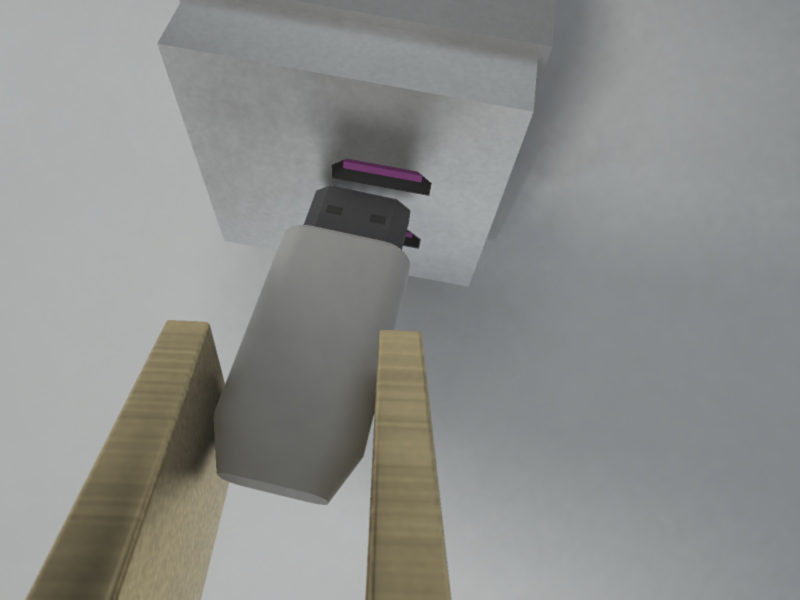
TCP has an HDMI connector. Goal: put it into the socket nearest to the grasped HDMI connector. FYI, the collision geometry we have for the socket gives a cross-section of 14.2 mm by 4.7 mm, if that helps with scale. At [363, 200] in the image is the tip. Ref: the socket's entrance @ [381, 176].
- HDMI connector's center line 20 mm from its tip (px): [325, 321]
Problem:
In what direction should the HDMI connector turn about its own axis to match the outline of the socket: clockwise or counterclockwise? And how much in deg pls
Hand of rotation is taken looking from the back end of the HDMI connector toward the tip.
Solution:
1 degree clockwise
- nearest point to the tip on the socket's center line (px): [379, 185]
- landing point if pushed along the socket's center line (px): [365, 191]
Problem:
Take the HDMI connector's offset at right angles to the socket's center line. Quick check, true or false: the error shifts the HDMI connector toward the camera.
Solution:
False
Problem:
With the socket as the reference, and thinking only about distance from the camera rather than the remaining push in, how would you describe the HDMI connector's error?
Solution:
Further from the camera than the target
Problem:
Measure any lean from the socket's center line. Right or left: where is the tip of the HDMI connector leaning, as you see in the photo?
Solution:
right
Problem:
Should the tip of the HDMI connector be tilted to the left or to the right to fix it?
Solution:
The tip should be tilted to the left.
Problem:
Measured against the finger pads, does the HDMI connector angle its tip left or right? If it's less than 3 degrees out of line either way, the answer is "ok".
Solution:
right
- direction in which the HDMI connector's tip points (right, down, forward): [0.22, -0.85, 0.47]
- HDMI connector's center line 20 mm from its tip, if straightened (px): [332, 322]
